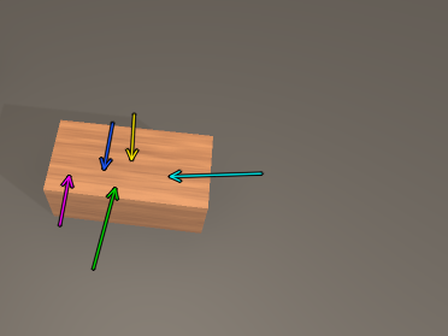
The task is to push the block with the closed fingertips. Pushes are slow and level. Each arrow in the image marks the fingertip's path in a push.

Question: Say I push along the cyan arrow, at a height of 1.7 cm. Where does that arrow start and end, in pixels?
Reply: From (261, 173) to (170, 176)

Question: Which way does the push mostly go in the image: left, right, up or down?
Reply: left

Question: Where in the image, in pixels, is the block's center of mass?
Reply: (131, 177)

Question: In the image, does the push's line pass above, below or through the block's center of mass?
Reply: Through it

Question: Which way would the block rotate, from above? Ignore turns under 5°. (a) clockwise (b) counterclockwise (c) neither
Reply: c
